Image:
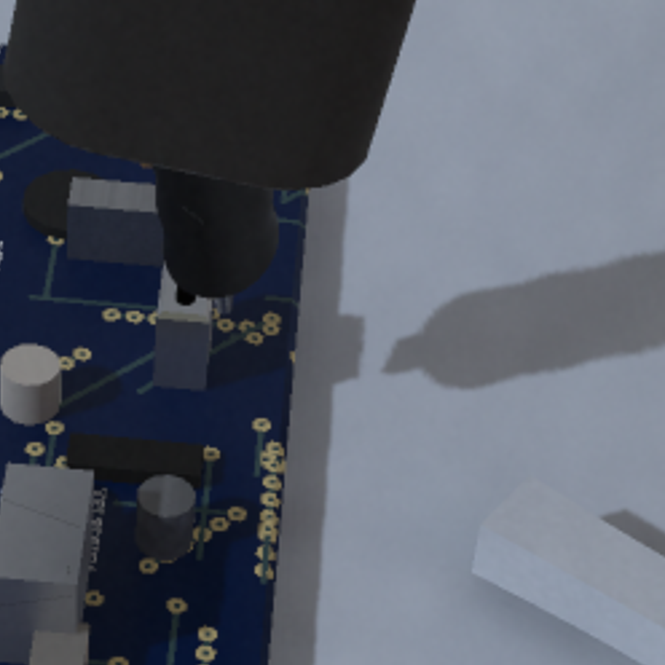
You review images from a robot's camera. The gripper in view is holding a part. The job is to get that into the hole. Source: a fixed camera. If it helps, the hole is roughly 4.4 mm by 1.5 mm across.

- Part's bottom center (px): (227, 293)
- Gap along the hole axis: 1.1 mm
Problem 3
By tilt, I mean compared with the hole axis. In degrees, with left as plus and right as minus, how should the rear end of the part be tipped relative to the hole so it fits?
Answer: -7°
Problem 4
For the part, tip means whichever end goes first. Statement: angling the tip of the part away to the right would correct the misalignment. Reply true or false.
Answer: false
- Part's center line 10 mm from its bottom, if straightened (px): (235, 190)
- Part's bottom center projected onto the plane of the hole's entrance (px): (226, 304)
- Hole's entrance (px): (187, 285)
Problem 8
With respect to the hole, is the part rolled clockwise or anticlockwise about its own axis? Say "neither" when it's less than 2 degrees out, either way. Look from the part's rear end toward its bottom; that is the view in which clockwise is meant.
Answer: Clockwise
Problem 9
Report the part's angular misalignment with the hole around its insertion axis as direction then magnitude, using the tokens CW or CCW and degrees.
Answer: CW 6
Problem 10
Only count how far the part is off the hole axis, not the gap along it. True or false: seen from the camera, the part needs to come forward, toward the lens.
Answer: False
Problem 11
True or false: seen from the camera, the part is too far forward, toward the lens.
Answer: True
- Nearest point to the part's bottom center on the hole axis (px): (187, 274)
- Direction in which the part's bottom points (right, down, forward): [0.08, 0.57, 0.82]
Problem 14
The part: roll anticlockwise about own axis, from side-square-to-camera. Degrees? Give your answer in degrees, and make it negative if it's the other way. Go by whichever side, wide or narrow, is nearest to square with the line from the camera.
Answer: -16
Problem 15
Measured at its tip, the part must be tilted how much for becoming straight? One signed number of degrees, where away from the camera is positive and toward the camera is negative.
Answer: -10°
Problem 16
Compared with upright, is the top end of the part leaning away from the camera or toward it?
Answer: toward
